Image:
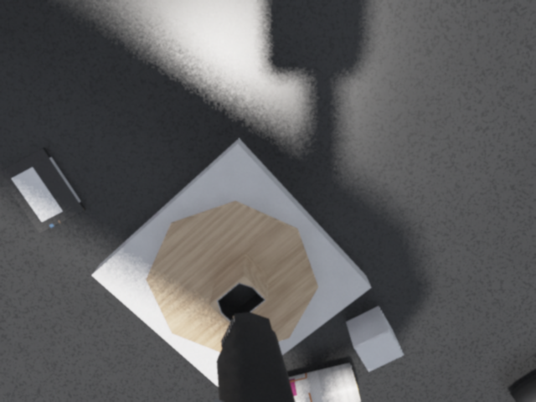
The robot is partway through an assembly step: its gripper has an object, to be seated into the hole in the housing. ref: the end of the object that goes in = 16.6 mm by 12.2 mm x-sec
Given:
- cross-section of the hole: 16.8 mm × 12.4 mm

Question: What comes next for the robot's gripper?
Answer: Tilt the object's back end 8° left, pivoting on its tip. Turn it 22° clockwise, as seen from its back end. Shift the object 2.5 mm left and 2.4 mm away from the camera. Then push it straight in.
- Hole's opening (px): (238, 302)
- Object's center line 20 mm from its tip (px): (250, 370)
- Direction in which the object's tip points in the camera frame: [-0.15, -0.33, 0.93]
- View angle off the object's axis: 35°
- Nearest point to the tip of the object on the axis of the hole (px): (235, 337)
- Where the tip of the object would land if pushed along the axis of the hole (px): (245, 297)
